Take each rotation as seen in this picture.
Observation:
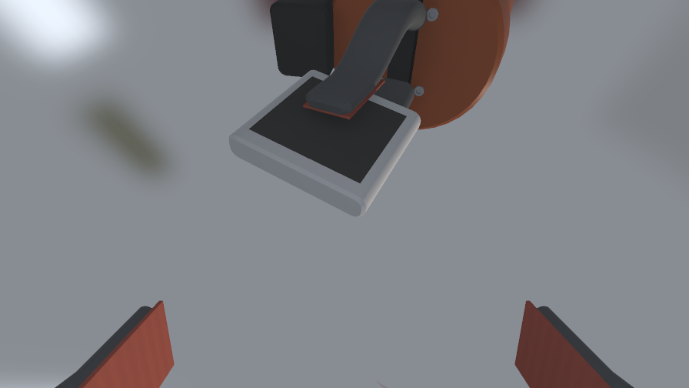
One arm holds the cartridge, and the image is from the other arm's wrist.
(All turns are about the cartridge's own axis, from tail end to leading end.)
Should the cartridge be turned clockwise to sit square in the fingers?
No
